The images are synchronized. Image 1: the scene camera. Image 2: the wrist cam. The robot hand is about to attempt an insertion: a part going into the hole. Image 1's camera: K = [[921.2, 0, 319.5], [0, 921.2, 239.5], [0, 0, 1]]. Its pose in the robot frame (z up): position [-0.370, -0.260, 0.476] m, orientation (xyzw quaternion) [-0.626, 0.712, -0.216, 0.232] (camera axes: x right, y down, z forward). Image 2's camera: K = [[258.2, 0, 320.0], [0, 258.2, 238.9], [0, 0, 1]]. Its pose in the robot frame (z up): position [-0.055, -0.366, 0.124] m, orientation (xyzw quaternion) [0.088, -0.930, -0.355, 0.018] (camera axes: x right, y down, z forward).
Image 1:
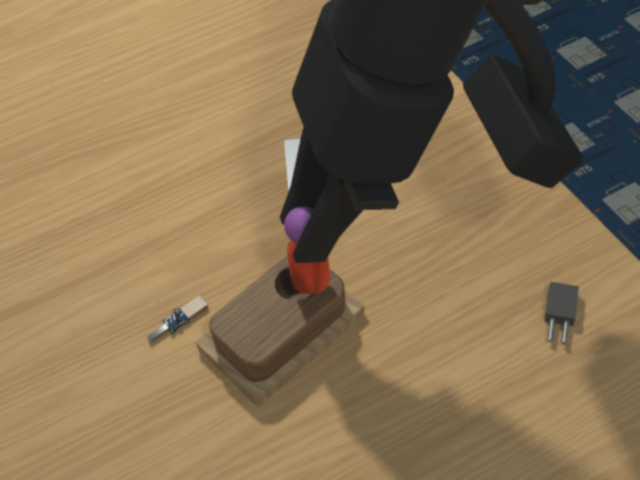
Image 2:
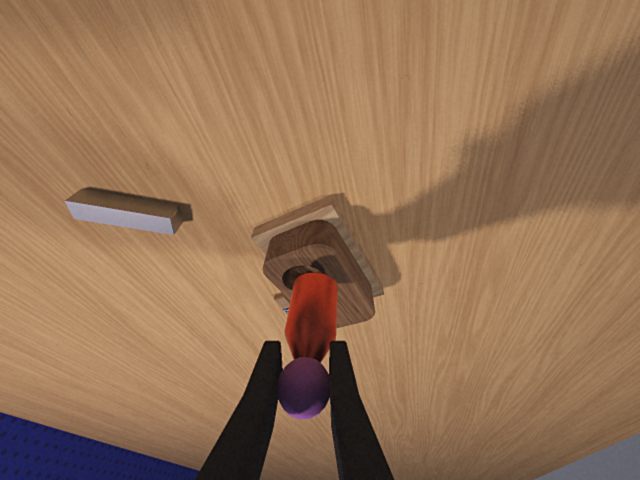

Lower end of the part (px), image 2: (315, 286)
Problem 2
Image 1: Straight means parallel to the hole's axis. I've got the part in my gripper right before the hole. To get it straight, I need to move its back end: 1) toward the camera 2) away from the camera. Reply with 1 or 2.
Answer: 1
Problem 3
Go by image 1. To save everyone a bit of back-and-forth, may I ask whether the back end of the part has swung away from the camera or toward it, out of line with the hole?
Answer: Away
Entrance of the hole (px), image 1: (295, 282)
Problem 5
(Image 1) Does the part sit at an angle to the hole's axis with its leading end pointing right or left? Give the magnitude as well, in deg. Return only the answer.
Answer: Right, 1°
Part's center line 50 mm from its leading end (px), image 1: (302, 221)
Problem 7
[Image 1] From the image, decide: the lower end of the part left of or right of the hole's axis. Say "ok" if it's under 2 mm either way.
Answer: Right
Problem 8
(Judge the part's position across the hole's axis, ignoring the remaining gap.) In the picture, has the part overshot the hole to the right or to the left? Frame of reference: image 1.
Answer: It has overshot to the right.
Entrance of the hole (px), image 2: (303, 280)
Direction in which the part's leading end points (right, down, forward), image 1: [0.08, 0.63, 0.77]
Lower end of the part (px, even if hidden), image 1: (311, 278)
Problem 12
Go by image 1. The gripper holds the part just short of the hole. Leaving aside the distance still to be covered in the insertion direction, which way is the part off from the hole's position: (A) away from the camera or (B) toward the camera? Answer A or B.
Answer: B
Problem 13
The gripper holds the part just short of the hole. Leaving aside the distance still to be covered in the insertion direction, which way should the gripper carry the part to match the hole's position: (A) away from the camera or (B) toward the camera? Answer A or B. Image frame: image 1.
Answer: A
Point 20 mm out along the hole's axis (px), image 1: (292, 263)
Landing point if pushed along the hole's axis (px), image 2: (316, 270)
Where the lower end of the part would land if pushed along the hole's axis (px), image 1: (312, 288)
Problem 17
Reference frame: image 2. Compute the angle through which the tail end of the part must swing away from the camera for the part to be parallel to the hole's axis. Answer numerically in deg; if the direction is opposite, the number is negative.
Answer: -1
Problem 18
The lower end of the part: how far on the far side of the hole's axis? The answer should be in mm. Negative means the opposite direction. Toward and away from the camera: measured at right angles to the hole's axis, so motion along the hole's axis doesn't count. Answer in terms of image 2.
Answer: -8.9
